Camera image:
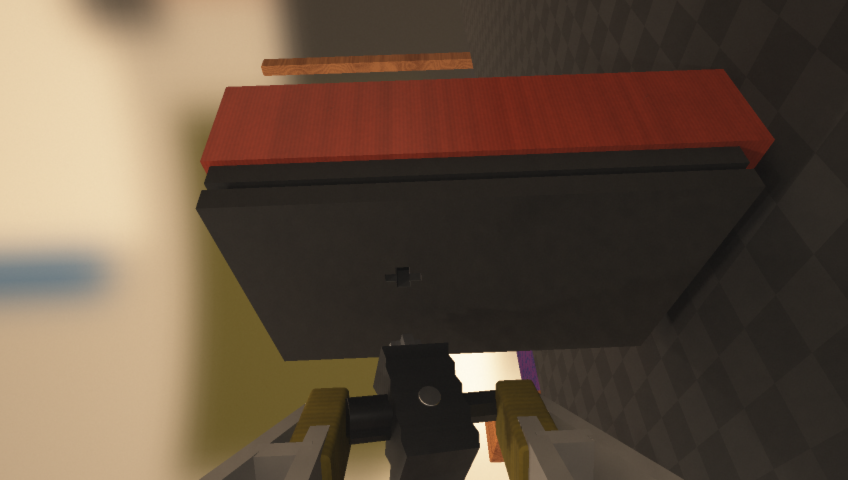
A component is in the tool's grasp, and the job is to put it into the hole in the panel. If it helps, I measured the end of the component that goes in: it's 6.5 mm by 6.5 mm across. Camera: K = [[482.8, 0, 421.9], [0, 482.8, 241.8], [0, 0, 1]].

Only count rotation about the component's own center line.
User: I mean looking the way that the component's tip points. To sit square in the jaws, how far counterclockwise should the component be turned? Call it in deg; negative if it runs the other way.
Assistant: 12
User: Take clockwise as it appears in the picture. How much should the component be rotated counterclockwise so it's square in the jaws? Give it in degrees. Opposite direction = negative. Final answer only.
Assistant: 12
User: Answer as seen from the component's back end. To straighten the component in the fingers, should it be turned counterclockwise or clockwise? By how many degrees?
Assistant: 12° counterclockwise
